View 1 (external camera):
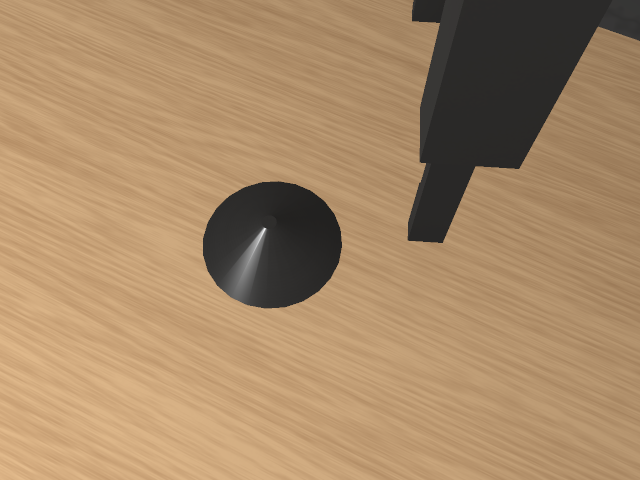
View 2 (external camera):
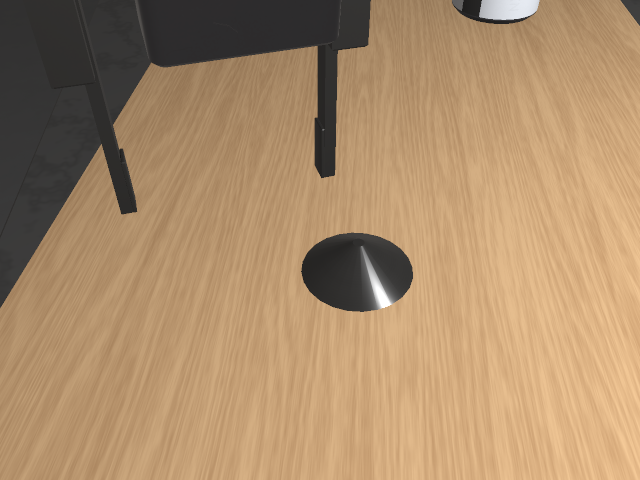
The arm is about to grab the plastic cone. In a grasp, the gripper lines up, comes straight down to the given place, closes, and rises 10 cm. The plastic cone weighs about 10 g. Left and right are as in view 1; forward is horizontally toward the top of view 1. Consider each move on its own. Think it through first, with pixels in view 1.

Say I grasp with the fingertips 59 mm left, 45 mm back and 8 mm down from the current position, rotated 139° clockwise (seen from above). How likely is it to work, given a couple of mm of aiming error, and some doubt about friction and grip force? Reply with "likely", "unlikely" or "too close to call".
Open fingertips: [189, 154] and [331, 341]
Their height above the table: 10 mm
Way in: clear.
The fingers overlap it by 6 mm from their tips.
They meet a corner or a slope.
That's too steep for friction to hold.
Answer: unlikely

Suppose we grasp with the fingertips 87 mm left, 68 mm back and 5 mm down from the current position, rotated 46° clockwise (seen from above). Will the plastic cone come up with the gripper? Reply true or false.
Open fingertips: [46, 391] and [269, 226]
Their height above the table: 13 mm
Way in: a finger hits the plastic cone at [268, 215].
Answer: false
